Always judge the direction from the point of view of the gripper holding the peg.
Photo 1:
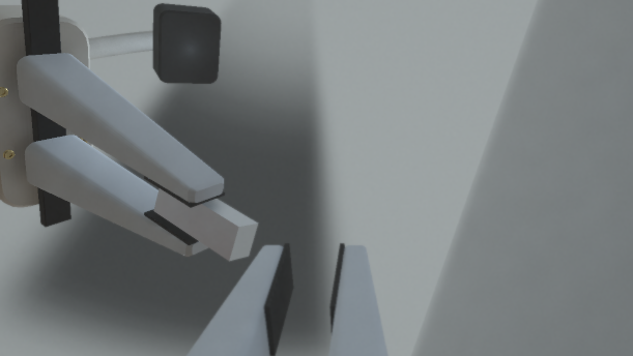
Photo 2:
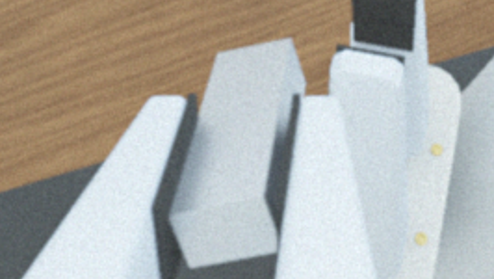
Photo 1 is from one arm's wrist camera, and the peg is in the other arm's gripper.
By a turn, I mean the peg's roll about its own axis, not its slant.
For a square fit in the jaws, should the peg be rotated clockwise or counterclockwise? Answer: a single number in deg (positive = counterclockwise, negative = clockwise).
-13
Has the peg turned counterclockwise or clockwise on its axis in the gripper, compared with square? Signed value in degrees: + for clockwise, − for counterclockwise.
-13
